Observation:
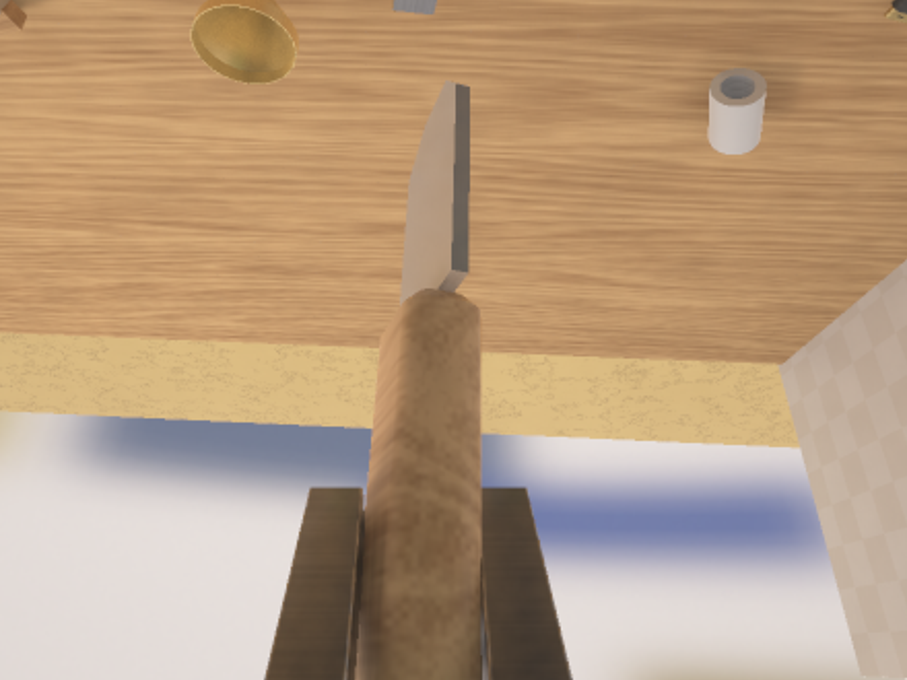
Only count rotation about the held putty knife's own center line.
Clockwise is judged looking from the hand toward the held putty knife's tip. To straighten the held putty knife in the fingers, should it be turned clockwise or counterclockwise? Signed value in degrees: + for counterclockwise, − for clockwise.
16.3
